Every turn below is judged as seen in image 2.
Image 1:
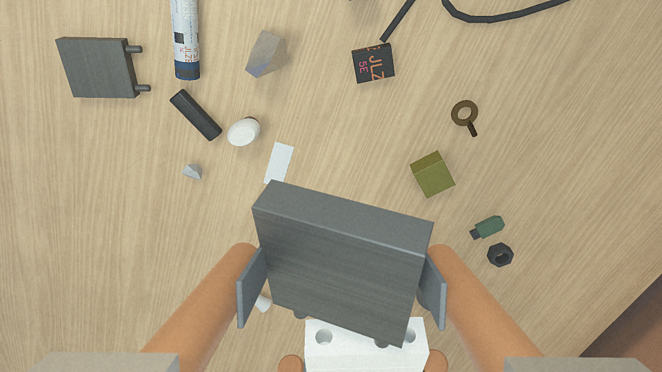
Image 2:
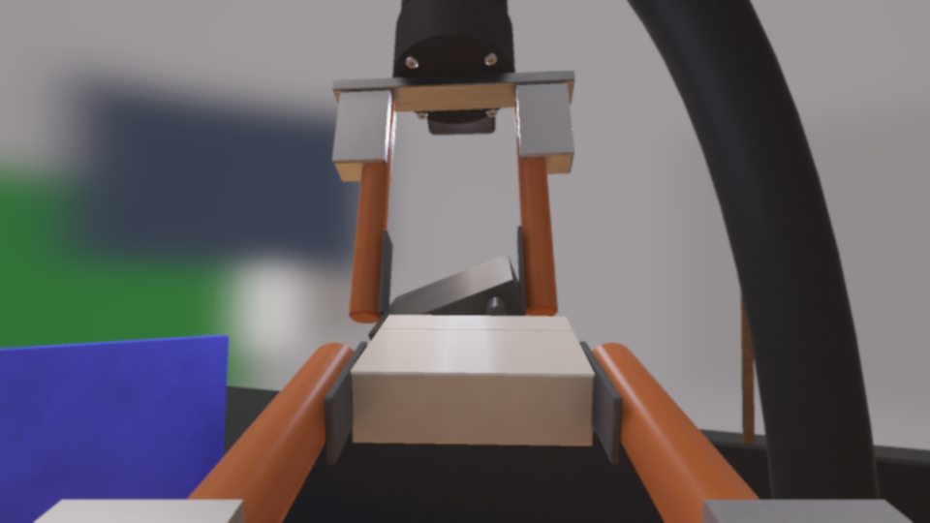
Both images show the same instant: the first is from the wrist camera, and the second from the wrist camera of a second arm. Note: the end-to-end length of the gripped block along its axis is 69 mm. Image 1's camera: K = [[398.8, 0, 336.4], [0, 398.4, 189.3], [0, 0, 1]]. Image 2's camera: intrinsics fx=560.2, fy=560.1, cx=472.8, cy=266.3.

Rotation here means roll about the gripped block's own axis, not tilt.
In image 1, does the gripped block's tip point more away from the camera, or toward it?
away
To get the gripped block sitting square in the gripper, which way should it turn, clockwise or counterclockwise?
clockwise
